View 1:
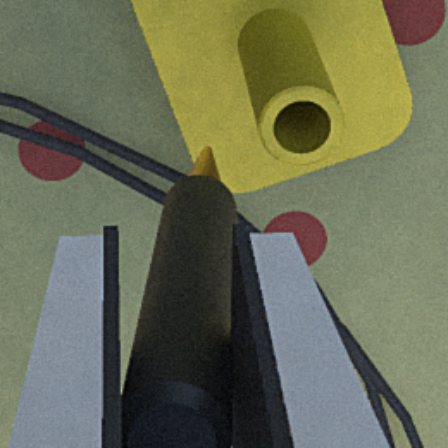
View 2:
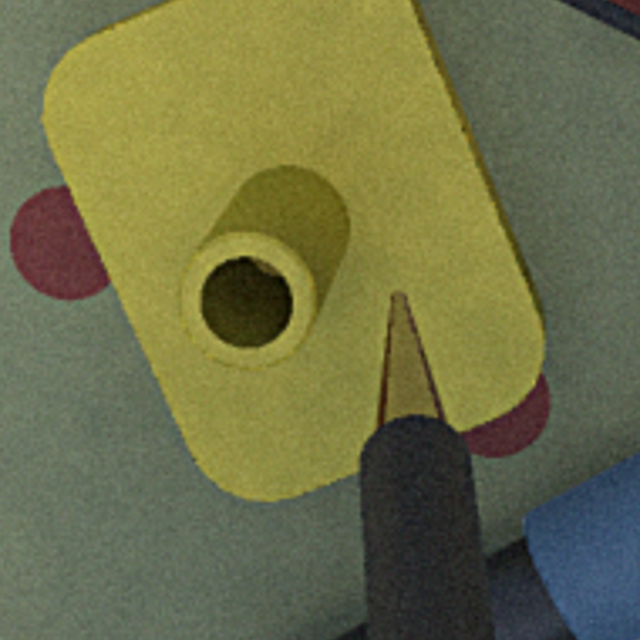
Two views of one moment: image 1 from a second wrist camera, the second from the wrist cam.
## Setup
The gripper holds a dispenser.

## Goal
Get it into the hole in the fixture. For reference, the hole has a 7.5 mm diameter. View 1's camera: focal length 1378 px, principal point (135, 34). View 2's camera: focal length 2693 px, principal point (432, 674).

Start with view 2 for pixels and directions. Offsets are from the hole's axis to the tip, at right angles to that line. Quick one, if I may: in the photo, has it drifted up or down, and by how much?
Up, 2 mm
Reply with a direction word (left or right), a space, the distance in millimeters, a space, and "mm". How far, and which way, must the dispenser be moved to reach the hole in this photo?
left 12 mm
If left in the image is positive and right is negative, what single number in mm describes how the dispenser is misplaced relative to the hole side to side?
-12 mm
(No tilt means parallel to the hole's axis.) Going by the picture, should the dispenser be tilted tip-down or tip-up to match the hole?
tip-down
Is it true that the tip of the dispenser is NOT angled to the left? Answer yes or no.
no
